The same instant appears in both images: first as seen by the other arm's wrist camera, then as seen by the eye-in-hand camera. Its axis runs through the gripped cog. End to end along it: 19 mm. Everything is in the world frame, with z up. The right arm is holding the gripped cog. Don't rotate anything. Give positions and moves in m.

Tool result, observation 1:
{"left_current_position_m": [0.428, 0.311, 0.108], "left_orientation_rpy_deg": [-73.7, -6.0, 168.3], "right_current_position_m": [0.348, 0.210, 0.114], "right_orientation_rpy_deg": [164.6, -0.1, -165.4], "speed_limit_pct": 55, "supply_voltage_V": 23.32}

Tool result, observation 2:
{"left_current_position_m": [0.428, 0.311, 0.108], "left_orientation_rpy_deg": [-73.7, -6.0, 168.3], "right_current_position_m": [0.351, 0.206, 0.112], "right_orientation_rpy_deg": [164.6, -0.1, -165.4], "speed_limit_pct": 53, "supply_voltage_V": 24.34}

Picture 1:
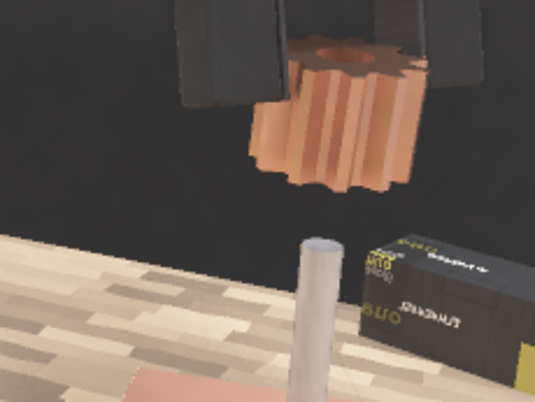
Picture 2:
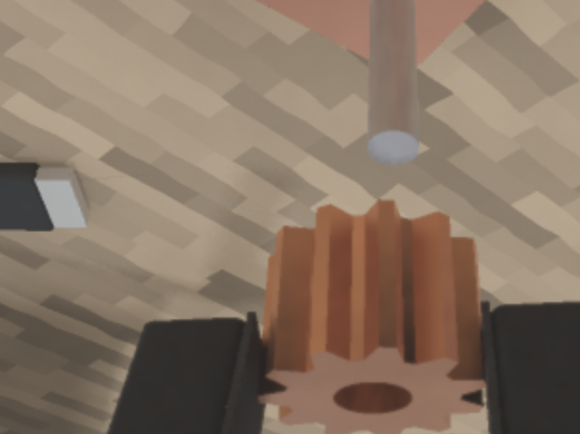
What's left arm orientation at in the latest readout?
[-73.7, -6.0, 168.3]
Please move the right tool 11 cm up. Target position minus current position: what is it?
[0.000, 0.000, 0.110]
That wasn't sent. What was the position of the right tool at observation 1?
[0.348, 0.210, 0.114]
